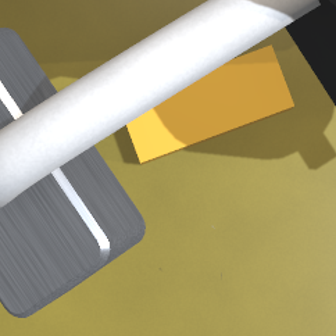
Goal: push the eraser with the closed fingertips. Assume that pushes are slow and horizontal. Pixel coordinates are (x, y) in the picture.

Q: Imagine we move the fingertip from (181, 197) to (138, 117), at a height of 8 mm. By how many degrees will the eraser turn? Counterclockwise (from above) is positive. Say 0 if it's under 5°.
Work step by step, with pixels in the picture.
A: In the picture, it goes mostly up.
The center of mass is at (205, 105).
The push's line passes left of the center of mass.
Pushing up, left of the center of mass, turns it clockwise.
Answer: -36
